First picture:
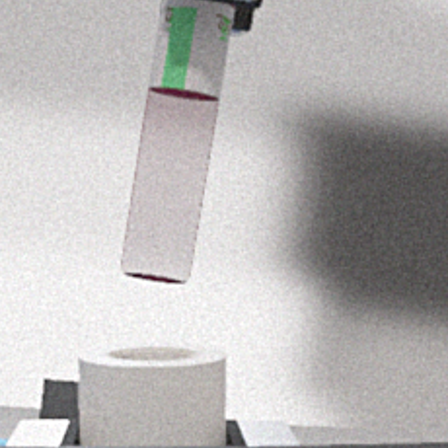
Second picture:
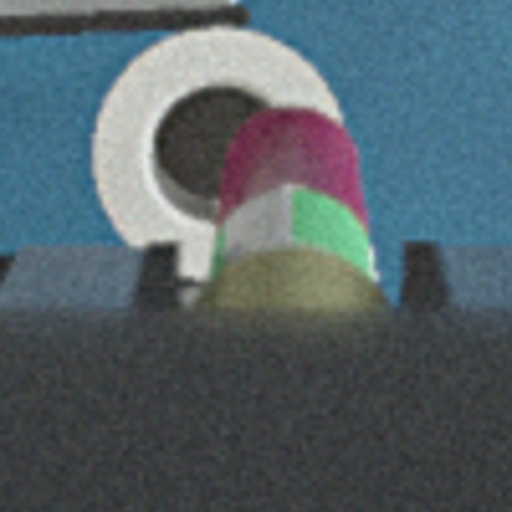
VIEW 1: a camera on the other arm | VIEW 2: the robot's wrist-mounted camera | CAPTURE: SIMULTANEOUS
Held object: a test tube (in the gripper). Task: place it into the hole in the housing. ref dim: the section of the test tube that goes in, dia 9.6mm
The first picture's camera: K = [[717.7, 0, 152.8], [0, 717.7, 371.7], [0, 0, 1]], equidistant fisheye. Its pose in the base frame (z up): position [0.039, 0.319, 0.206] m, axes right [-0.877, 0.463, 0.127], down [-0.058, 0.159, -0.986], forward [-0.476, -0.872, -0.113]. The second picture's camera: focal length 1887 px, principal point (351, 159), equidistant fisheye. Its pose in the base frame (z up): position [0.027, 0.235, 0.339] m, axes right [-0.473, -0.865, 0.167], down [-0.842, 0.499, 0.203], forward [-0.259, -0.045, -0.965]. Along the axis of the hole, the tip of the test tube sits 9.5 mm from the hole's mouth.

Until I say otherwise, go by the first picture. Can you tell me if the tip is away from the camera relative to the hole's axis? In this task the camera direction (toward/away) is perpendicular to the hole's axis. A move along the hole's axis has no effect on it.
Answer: yes

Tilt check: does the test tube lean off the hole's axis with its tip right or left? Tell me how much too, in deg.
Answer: left, 9.3 degrees

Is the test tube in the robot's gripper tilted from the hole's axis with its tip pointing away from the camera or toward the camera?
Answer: away
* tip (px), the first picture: (154, 278)
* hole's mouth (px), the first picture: (152, 353)
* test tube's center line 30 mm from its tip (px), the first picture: (189, 60)
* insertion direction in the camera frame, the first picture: [0.01, 0.98, 0.18]
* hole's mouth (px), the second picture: (220, 155)
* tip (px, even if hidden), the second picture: (291, 165)
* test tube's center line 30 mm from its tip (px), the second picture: (291, 294)
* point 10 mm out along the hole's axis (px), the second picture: (223, 165)
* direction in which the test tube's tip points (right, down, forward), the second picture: [-0.03, -0.24, 0.97]
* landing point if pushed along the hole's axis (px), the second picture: (283, 156)
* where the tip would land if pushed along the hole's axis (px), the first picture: (154, 347)

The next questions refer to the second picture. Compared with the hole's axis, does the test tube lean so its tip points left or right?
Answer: right
